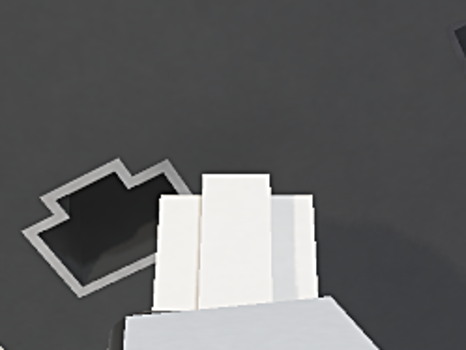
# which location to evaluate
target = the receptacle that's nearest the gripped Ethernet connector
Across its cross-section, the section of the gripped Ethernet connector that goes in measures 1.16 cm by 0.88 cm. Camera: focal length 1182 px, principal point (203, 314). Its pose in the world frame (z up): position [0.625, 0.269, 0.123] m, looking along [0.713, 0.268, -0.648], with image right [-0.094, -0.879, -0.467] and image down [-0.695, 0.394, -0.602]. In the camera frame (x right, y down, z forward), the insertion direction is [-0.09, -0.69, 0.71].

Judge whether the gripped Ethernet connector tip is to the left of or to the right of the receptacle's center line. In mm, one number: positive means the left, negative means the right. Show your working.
Tip at (236, 223), receptacle at (121, 231)
Gap along the axis ≈ 6.3 mm
Pushed straight in, it lands at (227, 175)
Its miss has a component of 112.4 px to the right
Scale that way ≈ 11.92 px/mm
Offset = 112.4 / 11.92 = 9.4 mm
So: -9.4
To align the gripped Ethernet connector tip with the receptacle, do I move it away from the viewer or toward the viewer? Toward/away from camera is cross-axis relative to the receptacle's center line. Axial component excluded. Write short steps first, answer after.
Tip at (236, 223), receptacle at (121, 231)
Gap along the axis ≈ 6.3 mm
Pushed straight in, it lands at (227, 175)
Its miss has a component of 43.2 px toward the viewer
Scale that way ≈ 9.3 px/mm
Offset = 43.2 / 9.3 = 4.6 mm
So: Away
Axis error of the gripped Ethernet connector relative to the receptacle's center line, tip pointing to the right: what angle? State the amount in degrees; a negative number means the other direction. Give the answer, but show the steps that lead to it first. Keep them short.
Tip at (236, 223)
10 mm back along its center line: (235, 319)
If it were straight, that would be at (252, 311)
The difference has a component of 16.7 px to the left
At about 13.7 px/mm, that's 16.7 / 13.7 = 1.2 mm
Its rear end leans asin(1.2 / 10) = 7° that way, so its tip points to the right
So: 7
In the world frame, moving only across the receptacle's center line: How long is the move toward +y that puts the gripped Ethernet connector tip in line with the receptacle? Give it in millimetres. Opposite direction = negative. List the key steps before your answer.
Move to the right ≈ -9.4 mm, along [0.00, -0.92, -0.40]
Move away from the viewer ≈ 4.6 mm, along [0.00, 0.40, -0.92]
y: -9.4 × -0.92 + 4.6 × 0.4 = 10.5 mm
So: 10.5
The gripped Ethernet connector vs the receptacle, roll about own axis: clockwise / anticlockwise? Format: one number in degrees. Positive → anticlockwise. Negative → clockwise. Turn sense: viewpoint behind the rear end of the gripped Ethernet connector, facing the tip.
-27
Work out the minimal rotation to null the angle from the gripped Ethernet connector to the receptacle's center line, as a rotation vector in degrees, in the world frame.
[0, 1, 8]
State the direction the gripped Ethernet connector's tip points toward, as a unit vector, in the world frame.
[0.99, -0.14, 0.01]
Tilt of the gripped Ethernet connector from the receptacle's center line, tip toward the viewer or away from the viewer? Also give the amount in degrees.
Toward, 4°
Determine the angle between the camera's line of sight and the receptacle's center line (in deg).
40°
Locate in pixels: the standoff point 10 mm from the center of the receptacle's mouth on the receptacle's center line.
(126, 313)
